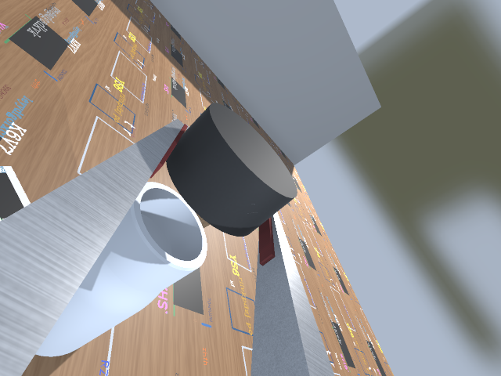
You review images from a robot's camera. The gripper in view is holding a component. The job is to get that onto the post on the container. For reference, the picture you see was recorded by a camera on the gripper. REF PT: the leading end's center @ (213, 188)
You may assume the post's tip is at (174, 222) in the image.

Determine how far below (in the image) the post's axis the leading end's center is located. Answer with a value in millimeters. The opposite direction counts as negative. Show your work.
Leading end at (213, 188), post at (174, 222)
Gap along the axis ≈ 20.9 mm
Pushed straight on, it lands at (176, 215)
Its miss has a component of 5.0 px toward the top of the picture
Scale that way ≈ 2.4 px/mm
Offset = 5.0 / 2.4 = 2.1 mm
Answer: -2.1
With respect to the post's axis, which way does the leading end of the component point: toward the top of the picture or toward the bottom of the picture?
Down
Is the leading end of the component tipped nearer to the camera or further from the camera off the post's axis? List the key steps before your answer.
Leading end at (213, 188)
20 mm back along its center line: (248, 156)
If it were straight, that would be at (252, 160)
The difference has a component of 0.5 px nearer to the camera
At about 0.63 px/mm, that's 0.5 / 0.63 = 0.8 mm
Its rear end leans asin(0.8 / 20) = 2° that way, so its leading end points further from the camera
Answer: Further
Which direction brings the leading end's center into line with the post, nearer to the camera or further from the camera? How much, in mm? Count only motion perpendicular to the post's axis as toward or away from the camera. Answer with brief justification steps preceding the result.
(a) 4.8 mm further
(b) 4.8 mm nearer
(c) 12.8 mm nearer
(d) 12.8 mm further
Leading end at (213, 188), post at (174, 222)
Gap along the axis ≈ 20.9 mm
Pushed straight on, it lands at (176, 215)
Its miss has a component of 6.3 px further from the camera
Scale that way ≈ 1.31 px/mm
Offset = 6.3 / 1.31 = 4.8 mm
Answer: b
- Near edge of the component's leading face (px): (188, 206)
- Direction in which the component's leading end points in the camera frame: [-0.71, 0.62, 0.34]
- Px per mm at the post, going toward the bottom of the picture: 2.4
